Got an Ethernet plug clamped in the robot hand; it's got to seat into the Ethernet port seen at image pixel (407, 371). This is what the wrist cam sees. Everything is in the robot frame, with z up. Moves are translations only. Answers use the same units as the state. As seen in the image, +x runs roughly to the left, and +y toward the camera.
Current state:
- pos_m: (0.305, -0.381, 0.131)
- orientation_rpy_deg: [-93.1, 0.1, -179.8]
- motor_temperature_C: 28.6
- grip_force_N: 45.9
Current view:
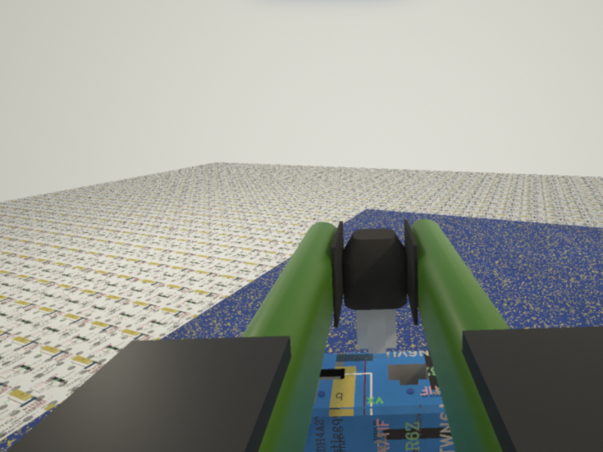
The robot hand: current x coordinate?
0.305 m

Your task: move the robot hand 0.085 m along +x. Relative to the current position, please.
(0.085, 0.000, 0.000)

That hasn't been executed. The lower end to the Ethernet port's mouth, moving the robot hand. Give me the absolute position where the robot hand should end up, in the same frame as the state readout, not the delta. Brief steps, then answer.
Now at (0.305, -0.381, 0.131)
Move by (-0.009, 0.001, -0.010)
x: 0.305 - 0.009 = 0.296
y: -0.381 + 0.001 = -0.380
z: 0.131 - 0.010 = 0.121
Answer: (0.296, -0.380, 0.121)
